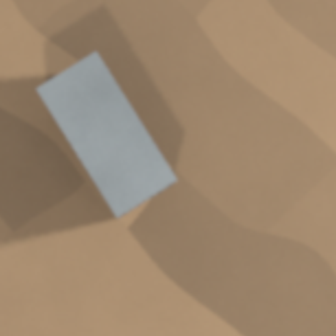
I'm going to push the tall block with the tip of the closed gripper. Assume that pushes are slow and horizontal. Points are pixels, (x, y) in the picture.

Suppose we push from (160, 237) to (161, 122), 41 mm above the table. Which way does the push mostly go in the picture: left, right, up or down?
up

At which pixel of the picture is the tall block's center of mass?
(108, 140)

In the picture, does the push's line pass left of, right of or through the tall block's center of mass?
Right of it

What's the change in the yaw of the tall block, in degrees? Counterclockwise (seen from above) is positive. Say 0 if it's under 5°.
30
